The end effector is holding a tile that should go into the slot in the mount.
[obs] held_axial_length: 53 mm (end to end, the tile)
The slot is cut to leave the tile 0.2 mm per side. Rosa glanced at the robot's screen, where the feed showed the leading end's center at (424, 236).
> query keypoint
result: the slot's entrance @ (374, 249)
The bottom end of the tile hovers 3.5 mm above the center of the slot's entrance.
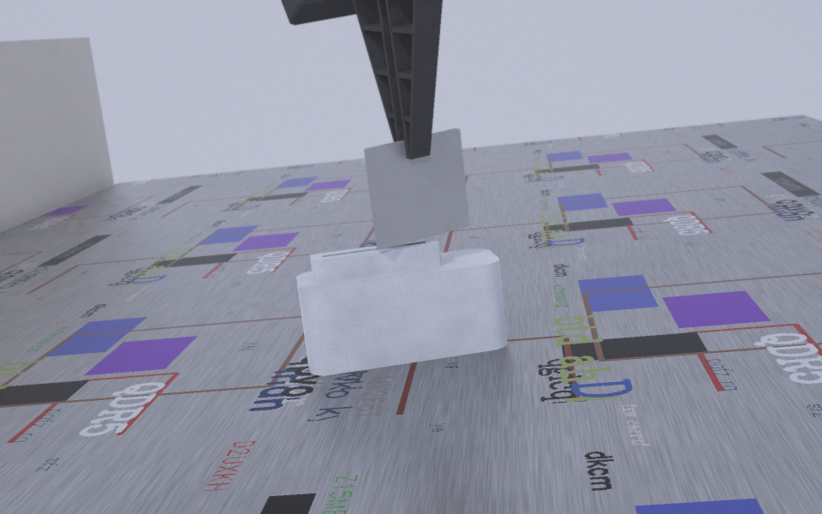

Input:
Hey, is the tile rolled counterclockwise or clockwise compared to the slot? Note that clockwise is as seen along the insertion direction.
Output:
counterclockwise

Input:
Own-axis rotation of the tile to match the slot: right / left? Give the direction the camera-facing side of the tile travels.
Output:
left

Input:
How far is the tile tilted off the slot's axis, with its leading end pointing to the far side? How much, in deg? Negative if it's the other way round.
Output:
5.6

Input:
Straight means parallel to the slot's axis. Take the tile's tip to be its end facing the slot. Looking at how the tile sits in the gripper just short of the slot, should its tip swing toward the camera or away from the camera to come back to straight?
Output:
Its tip should swing 5.6° toward the camera.

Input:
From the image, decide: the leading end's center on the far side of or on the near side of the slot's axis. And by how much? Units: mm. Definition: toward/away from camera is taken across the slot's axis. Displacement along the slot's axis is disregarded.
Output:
Unclear from this view: probably between 6.0 mm to the near side and 5.0 mm to the far side. I'd look again from closer, or from another side.

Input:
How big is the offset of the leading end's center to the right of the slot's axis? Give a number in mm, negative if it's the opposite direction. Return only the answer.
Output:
26.9

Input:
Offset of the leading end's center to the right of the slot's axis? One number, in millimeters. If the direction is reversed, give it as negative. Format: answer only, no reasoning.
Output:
26.9
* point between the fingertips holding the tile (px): (413, 155)
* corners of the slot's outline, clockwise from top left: (322, 255), (424, 241), (426, 242), (322, 257)
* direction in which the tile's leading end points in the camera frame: [0.11, 0.95, 0.30]
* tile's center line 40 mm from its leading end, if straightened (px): (415, 161)
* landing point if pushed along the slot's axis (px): (424, 243)
